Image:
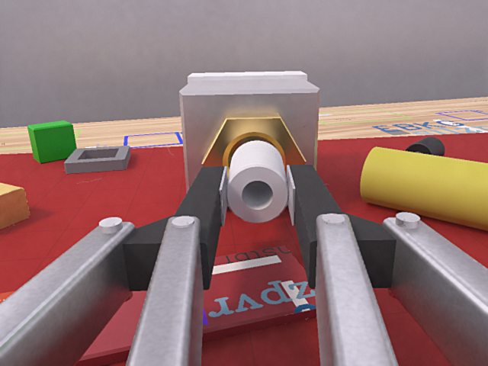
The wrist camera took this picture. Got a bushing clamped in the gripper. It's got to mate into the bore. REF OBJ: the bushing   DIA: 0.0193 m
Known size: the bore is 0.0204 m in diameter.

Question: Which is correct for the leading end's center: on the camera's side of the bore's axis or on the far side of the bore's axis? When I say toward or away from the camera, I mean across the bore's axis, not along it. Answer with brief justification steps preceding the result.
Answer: Leading end at (256, 166), bore at (254, 162)
Gap along the axis ≈ 7.2 mm
Pushed straight in, it lands at (256, 160)
Its miss has a component of 2.1 px towards the camera
Scale that way ≈ 2.47 px/mm
Offset = 2.1 / 2.47 = 0.9 mm
Final answer: camera's side
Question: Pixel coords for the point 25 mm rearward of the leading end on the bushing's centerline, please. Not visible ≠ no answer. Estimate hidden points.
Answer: (257, 190)
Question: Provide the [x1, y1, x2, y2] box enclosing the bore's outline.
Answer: [227, 137, 280, 187]
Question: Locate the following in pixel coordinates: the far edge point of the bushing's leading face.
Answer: (259, 190)
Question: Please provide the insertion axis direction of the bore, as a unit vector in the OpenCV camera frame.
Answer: [-0.02, -0.34, 0.94]
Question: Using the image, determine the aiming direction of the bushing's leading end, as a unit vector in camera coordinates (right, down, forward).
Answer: [0.02, -0.34, 0.94]
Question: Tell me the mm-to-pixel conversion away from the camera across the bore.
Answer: 2.5
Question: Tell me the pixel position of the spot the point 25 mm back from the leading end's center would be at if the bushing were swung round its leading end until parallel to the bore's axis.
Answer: (260, 190)
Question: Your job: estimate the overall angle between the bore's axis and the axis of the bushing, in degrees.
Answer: 2°
